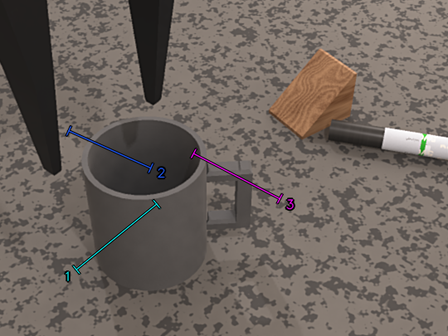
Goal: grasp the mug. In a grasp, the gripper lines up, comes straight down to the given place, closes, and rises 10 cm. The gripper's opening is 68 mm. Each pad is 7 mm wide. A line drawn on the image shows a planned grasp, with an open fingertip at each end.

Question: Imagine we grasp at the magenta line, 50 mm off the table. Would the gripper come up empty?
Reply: Yes
